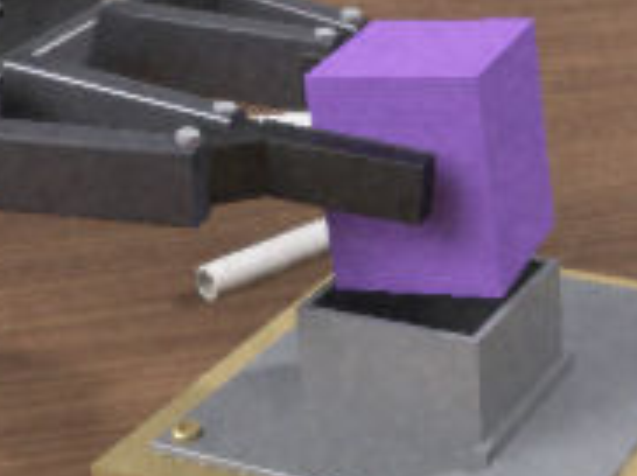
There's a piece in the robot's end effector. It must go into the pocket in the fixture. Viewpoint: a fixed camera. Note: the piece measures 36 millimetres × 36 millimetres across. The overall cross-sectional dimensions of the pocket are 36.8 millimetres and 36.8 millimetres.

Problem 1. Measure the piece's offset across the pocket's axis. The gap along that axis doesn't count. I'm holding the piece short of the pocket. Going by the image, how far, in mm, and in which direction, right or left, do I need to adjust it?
4 mm, left
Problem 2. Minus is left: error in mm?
4 mm
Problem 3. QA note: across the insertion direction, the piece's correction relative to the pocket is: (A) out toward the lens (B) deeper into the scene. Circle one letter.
A
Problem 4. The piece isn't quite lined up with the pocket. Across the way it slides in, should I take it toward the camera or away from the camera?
toward
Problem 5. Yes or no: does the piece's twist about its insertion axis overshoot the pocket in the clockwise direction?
No
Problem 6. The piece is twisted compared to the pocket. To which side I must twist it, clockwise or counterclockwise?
Clockwise
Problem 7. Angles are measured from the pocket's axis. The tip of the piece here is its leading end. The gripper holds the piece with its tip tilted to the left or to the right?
The tip is tilted to the right.
